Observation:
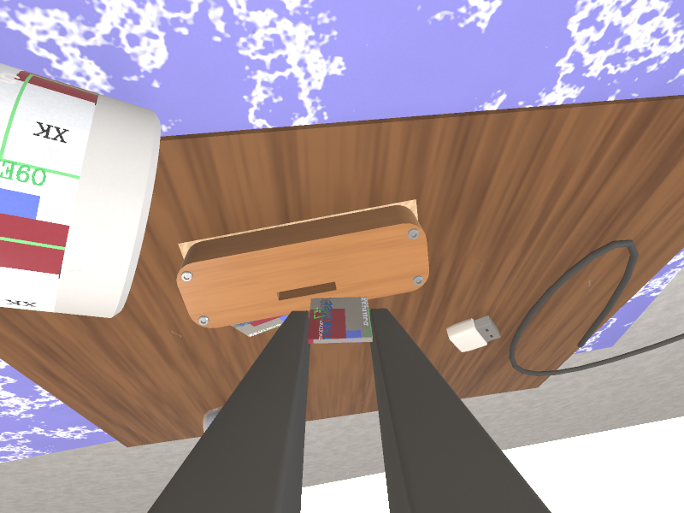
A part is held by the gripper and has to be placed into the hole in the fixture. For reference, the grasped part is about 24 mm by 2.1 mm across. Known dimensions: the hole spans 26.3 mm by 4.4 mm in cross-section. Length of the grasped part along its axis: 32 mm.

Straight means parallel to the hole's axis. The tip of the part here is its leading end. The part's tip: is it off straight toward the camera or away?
Away, by 5°.

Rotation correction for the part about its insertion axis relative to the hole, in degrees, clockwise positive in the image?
-8

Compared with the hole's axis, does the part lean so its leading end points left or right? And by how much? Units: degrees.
3 deg right

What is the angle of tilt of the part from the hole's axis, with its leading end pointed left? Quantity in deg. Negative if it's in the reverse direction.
-3
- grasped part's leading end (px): (339, 299)
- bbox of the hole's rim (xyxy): [276, 281, 336, 300]
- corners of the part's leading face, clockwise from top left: (311, 298), (366, 296), (366, 300), (311, 302)
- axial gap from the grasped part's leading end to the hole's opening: 8 mm
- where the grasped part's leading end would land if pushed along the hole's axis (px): (337, 289)
